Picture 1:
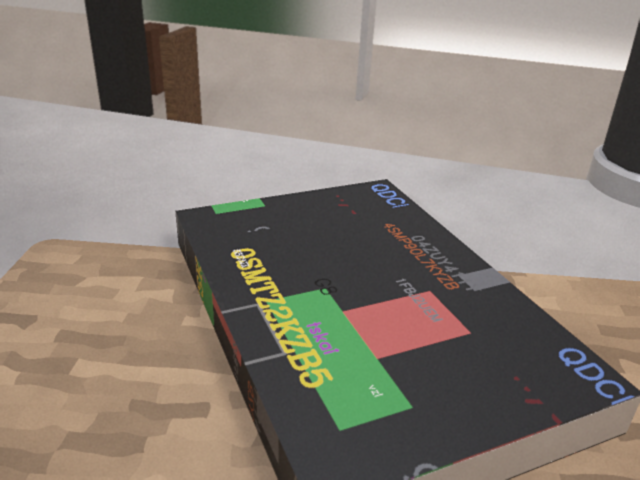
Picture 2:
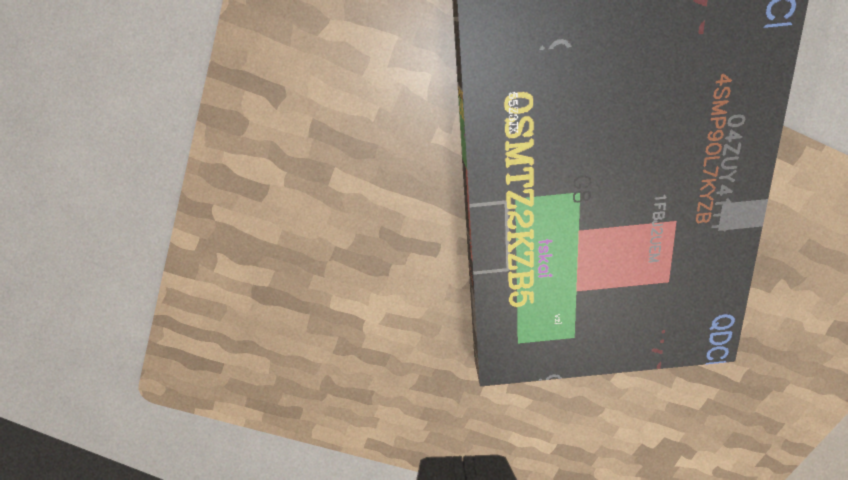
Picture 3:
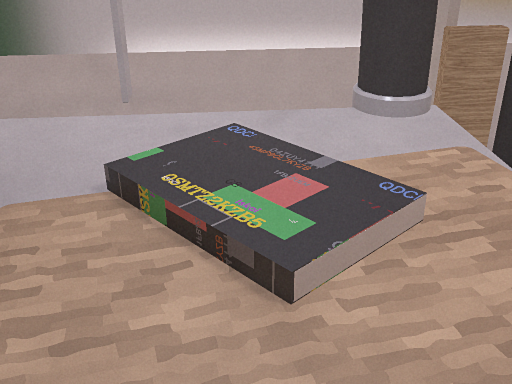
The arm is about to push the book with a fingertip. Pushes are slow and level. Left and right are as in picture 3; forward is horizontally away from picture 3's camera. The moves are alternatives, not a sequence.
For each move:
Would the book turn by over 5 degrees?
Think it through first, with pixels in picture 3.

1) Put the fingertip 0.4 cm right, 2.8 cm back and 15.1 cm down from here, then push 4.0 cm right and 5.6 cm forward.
Center of mass: (255, 190)
Path: (157, 253) to (225, 209)
Looking along the push, its line passes 0.1 cm right of the center of mass.
That leaves almost no lever to turn it.
Answer: No

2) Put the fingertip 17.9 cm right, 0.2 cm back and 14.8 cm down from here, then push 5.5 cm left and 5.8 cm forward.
Center of mass: (255, 190)
Path: (429, 225) to (334, 187)
Looking along the push, its line passes 4.2 cm right of the center of mass.
Pushing on the right turns it counterclockwise.
Answer: Yes

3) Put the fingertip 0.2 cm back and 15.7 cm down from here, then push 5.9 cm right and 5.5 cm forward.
Center of mass: (255, 190)
Path: (158, 239) to (247, 200)
The line of the push goes through the center of mass.
That leaves almost no lever to turn it.
Answer: No

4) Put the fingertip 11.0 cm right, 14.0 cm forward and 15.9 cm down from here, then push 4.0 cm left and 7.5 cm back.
Center of mass: (255, 190)
Path: (305, 156) to (261, 194)
Looking along the push, its line passes 0.1 cm left of the center of mass.
That leaves almost no lever to turn it.
Answer: No

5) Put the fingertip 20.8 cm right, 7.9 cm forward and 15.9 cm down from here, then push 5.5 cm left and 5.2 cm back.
Center of mass: (255, 190)
Path: (434, 186) to (378, 219)
Looking along the push, its line passes 8.3 cm left of the center of mass.
Pushing on the left turns it clockwise.
Answer: Yes

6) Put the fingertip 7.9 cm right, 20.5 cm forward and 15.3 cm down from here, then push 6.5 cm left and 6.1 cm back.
Center of mass: (255, 190)
Path: (269, 126) to (198, 150)
Looking along the push, its line passes 9.7 cm right of the center of mass.
Pushing on the right turns it counterclockwise.
Answer: Yes

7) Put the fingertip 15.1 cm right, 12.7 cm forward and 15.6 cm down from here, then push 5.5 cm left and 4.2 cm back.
Center of mass: (255, 190)
Path: (353, 159) to (294, 180)
Looking along the push, its line passes 0.3 cm right of the center of mass.
That leaves almost no lever to turn it.
Answer: No

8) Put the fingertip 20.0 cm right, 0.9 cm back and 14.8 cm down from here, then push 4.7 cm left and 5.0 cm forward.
Center of mass: (255, 190)
Path: (464, 231) to (376, 196)
Looking along the push, its line passes 5.1 cm right of the center of mass.
Pushing on the right turns it counterclockwise.
Answer: Yes
